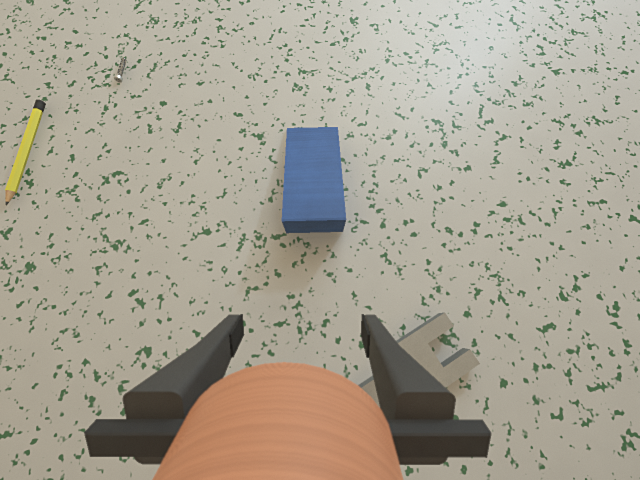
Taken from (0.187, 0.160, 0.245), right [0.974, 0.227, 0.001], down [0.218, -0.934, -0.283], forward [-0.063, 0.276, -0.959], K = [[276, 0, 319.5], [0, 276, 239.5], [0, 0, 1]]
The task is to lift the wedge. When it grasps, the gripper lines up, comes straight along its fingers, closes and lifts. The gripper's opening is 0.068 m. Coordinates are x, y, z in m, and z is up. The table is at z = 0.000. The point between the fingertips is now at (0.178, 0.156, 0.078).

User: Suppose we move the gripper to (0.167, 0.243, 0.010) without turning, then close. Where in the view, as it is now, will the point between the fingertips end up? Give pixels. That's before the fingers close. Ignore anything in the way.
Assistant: (319, 222)

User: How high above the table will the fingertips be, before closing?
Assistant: 0.010 m

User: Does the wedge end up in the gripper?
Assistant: Yes

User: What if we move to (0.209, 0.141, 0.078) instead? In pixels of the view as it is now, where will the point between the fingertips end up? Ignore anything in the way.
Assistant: (351, 364)

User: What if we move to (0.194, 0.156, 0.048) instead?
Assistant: (328, 329)

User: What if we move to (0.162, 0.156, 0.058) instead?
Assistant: (280, 318)
